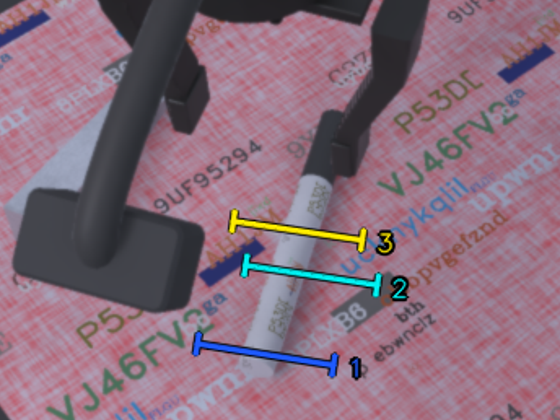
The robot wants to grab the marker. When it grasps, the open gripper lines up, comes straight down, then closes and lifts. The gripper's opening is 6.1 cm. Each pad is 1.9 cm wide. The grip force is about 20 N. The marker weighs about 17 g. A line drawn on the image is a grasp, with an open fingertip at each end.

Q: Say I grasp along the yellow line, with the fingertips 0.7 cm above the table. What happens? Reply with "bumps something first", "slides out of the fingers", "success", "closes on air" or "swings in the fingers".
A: success
